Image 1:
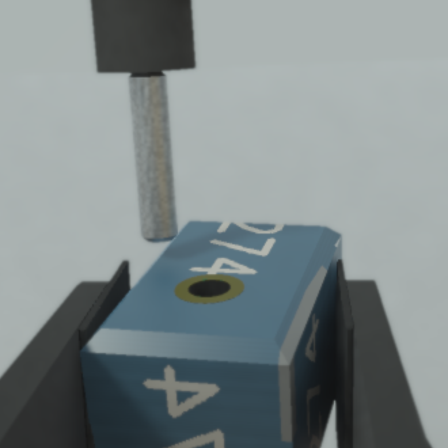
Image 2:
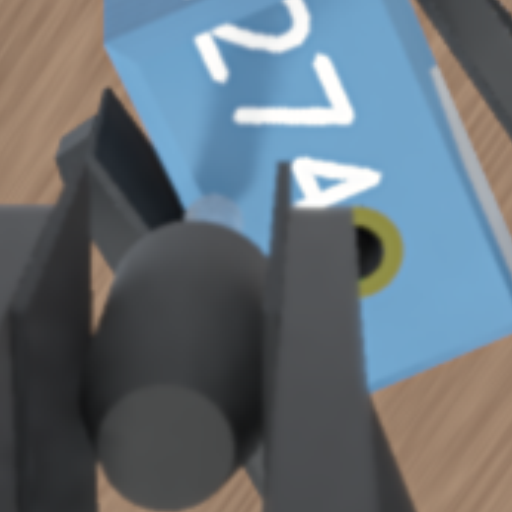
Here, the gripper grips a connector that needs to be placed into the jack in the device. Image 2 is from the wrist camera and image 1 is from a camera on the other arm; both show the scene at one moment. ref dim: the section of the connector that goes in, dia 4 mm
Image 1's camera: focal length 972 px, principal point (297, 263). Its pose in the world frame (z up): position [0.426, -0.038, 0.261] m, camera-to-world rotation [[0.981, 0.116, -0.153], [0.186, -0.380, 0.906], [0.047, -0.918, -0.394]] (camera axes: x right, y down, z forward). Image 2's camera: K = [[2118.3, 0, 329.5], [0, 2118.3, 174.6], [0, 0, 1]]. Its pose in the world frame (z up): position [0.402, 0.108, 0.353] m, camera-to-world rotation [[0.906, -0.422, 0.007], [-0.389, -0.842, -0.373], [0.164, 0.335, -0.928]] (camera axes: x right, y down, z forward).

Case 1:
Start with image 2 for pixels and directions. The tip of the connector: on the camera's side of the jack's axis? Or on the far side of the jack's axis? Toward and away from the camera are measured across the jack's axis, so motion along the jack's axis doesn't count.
Camera's side
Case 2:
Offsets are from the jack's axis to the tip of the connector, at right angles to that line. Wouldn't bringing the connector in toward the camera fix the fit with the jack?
No
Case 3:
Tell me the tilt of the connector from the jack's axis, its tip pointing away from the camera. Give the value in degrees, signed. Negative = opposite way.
8
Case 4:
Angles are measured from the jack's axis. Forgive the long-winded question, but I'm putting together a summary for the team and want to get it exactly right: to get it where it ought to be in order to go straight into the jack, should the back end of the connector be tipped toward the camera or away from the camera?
Away
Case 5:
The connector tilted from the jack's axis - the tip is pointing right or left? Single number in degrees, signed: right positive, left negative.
5
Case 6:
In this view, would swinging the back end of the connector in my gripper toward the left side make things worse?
Yes
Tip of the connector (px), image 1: (160, 240)
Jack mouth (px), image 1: (209, 288)
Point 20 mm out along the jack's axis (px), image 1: (195, 92)
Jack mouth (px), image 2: (353, 253)
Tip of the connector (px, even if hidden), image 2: (214, 220)
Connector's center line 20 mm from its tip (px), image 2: (194, 314)
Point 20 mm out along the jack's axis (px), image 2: (389, 388)
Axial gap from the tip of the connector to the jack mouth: 2 mm
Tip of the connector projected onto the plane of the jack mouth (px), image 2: (212, 208)
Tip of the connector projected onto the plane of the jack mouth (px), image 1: (161, 257)
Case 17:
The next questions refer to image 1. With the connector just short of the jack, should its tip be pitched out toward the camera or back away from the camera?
Back away from the camera
